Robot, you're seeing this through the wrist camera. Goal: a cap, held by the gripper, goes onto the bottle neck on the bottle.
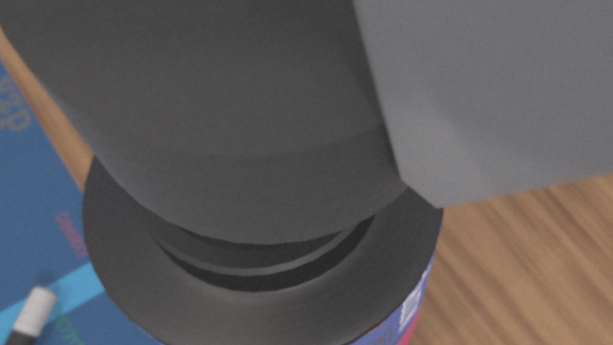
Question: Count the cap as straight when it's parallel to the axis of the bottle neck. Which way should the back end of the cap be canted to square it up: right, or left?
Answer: It should be canted left.
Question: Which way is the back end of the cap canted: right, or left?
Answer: It's canted right.
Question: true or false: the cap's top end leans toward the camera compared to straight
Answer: true
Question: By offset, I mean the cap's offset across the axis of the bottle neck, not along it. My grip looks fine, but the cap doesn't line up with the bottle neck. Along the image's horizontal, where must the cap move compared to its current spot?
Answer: To the left of it.
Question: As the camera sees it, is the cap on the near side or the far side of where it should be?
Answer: the near side
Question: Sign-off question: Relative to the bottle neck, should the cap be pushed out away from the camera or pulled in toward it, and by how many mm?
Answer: Out away from the camera, 3.1 mm
